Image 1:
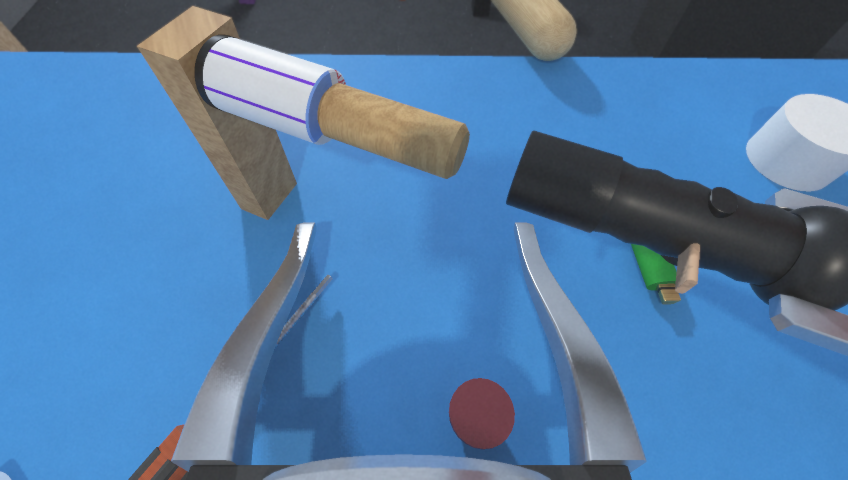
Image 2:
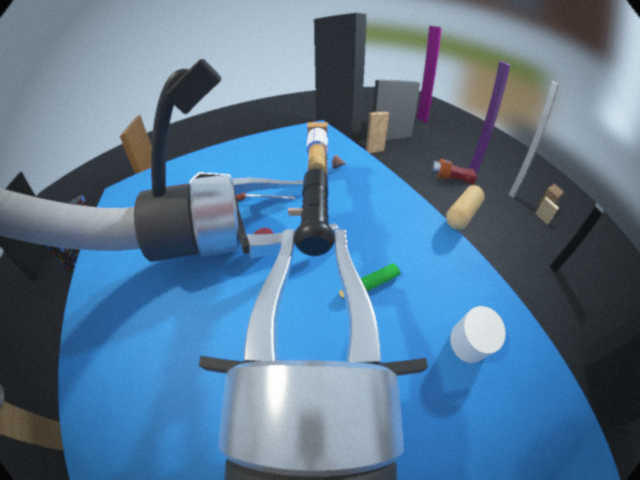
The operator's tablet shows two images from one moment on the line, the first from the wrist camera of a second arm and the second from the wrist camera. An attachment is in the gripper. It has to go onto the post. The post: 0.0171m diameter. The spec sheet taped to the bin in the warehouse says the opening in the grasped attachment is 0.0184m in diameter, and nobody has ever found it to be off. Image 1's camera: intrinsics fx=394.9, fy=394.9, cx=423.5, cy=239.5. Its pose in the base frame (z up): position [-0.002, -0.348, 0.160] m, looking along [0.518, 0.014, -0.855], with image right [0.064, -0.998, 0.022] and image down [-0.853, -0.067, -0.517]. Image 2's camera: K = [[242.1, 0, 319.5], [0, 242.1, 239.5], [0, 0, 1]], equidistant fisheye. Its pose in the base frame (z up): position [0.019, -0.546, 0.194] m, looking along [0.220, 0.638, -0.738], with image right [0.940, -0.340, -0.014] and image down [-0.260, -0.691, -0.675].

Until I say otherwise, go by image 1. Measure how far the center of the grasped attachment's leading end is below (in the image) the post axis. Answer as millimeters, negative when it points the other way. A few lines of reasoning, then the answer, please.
Leading end at [518, 167], post at [461, 153]
Gap along the axis ≈ 17.3 mm
Pushed straight on, it lands at [462, 148]
Its miss has a component of 4.9 px up in the image
Scale that way ≈ 3.48 px/mm
Offset = 4.9 / 3.48 = 1.4 mm
Answer: -1.4
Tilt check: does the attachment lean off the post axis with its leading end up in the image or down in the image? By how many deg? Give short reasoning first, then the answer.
Leading end at [518, 167]
50 mm back along its center line: [704, 227]
If it were straight, that would be at [703, 229]
The difference has a component of 2.6 px up in the image
At about 4.02 px/mm, that's 2.6 / 4.02 = 0.6 mm
Its rear end leans asin(0.6 / 50) = 1° that way, so its leading end points down in the image
Answer: Down, 1 degree
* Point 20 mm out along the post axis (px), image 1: [526, 175]
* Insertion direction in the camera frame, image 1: [-0.91, -0.36, 0.19]
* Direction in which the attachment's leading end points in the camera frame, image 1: [-0.92, -0.35, 0.20]
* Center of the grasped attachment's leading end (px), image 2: [315, 178]
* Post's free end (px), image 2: [316, 170]
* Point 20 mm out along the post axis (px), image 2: [315, 182]
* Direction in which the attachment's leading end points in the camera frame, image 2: [0.00, -0.73, 0.68]
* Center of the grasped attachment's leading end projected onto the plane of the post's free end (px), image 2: [316, 168]
